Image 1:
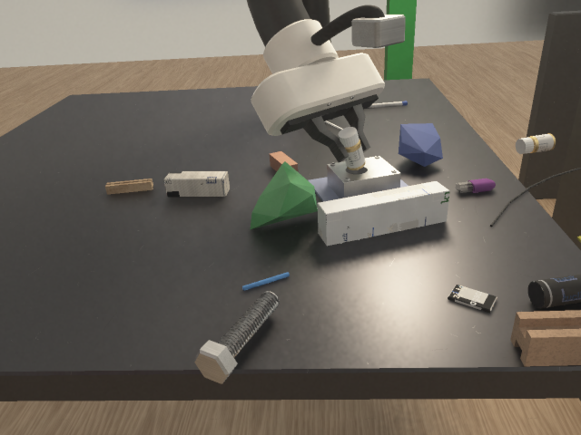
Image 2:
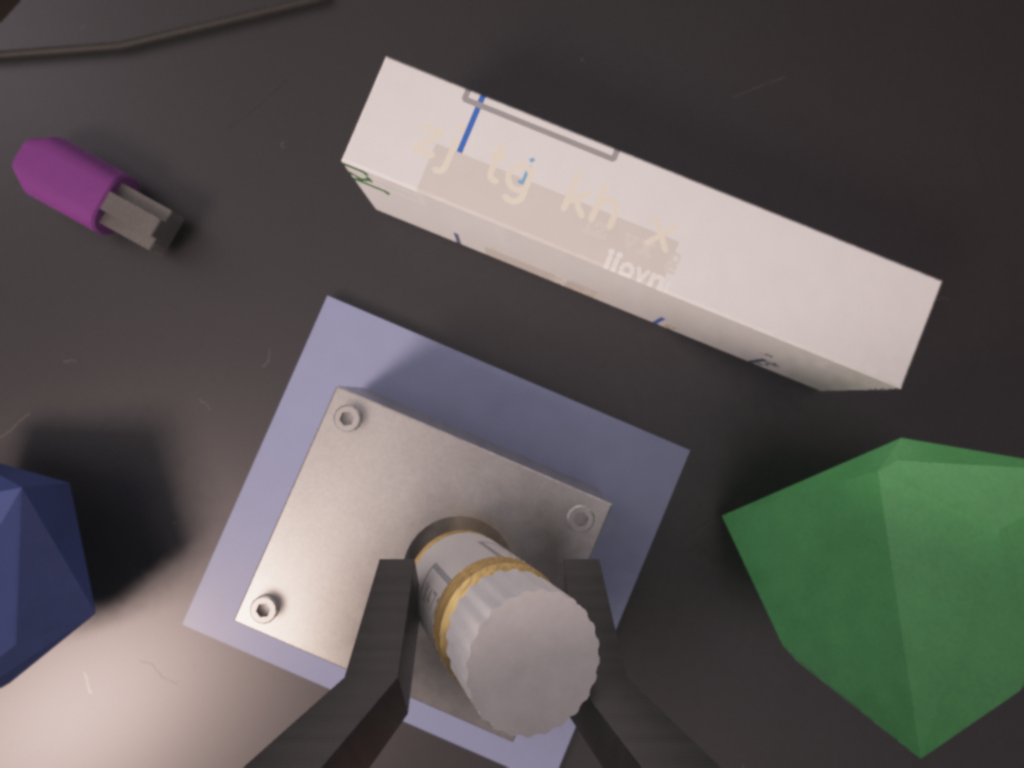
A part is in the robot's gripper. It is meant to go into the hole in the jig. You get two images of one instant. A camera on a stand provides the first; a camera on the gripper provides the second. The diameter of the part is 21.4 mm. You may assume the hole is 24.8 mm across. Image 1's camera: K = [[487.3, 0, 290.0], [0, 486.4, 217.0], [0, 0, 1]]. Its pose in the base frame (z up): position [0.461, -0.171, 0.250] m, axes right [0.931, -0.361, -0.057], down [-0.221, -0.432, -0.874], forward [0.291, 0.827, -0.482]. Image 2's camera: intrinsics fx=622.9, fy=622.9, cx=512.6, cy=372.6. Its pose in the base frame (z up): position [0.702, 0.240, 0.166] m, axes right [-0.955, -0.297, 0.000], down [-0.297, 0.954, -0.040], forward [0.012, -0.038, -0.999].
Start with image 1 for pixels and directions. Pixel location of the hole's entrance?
(356, 169)
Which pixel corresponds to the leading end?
(356, 165)
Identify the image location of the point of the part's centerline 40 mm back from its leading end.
(348, 136)
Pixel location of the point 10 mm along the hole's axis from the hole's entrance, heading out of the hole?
(356, 161)
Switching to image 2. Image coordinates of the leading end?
(457, 580)
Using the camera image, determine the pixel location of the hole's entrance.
(458, 573)
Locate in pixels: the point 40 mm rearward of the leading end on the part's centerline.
(522, 649)
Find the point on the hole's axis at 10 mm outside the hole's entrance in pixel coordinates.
(454, 586)
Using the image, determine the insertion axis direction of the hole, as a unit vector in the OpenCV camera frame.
[0.00, 0.04, 1.00]
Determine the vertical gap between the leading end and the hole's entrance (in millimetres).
5.5 mm
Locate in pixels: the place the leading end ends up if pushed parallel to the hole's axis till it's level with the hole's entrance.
(459, 572)
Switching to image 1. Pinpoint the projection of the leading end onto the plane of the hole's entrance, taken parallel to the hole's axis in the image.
(356, 169)
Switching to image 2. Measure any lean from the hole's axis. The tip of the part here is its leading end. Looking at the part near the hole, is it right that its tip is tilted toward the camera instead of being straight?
No
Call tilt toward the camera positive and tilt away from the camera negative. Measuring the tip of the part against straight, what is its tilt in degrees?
-7°
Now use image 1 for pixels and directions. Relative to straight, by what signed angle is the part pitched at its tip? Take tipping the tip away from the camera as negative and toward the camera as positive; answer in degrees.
-15°
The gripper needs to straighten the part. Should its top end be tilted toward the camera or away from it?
away
